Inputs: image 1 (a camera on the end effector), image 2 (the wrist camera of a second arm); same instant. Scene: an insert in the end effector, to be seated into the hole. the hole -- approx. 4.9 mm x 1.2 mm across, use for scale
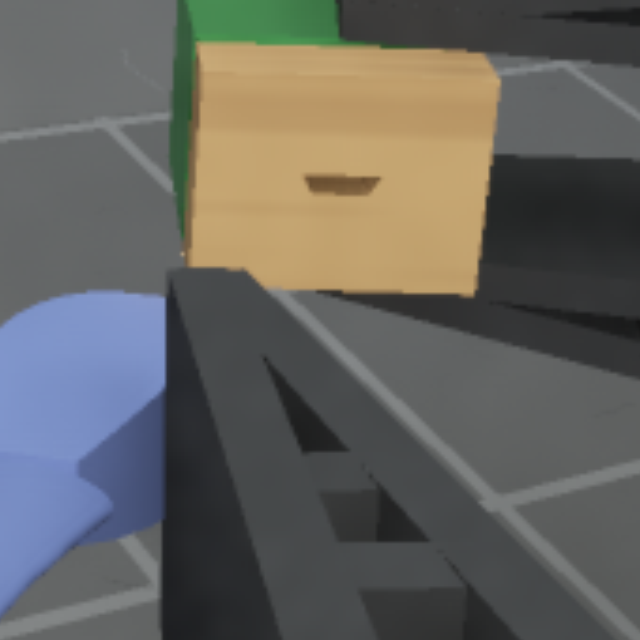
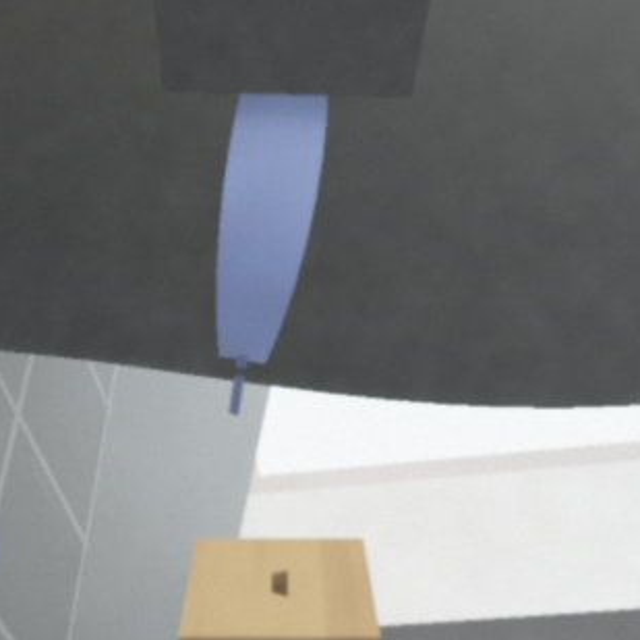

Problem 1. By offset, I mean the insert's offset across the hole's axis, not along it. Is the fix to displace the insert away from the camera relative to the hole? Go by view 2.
No
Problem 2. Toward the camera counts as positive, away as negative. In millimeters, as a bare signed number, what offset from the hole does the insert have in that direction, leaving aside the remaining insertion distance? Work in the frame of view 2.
-10
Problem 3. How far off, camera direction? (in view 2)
10 mm too far from the camera.
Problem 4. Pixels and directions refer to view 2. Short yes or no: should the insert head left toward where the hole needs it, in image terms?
No
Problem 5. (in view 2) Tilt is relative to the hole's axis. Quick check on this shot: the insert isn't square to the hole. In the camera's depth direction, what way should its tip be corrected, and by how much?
Away from the camera, 18°
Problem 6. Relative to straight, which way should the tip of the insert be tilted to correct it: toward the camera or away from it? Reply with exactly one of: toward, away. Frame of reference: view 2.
away
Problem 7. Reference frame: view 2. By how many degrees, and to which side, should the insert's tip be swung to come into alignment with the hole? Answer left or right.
10 degrees, right
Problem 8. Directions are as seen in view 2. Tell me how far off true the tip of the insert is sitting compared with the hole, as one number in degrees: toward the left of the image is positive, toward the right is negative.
10°
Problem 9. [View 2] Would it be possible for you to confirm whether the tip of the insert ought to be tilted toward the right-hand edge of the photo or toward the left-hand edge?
It ought to be tilted toward the right-hand edge.
